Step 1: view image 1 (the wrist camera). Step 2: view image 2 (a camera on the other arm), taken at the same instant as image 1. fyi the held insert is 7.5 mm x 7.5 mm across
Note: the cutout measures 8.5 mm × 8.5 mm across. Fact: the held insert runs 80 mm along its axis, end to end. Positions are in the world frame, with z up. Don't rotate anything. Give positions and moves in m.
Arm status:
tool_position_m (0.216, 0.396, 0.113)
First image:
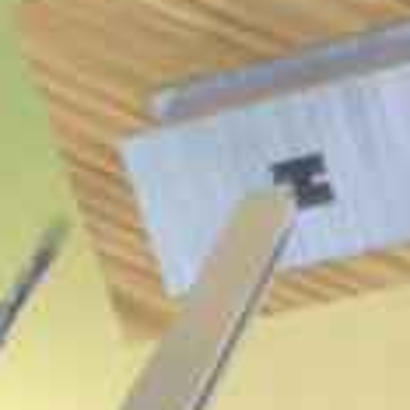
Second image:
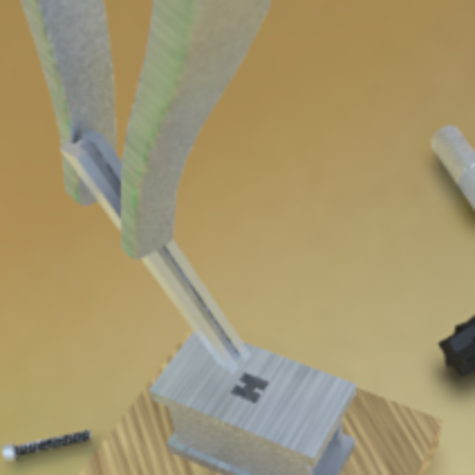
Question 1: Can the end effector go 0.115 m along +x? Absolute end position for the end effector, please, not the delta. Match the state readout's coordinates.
(0.331, 0.396, 0.113)
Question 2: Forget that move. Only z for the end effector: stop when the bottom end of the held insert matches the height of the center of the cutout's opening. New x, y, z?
(0.216, 0.396, 0.102)
